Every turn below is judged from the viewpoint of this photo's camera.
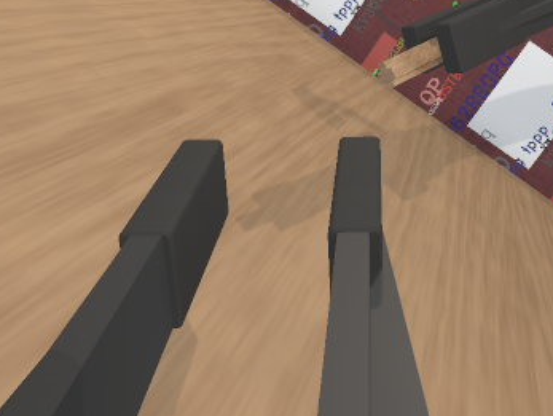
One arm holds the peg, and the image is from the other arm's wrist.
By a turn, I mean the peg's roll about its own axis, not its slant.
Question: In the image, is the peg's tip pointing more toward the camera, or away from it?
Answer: Toward
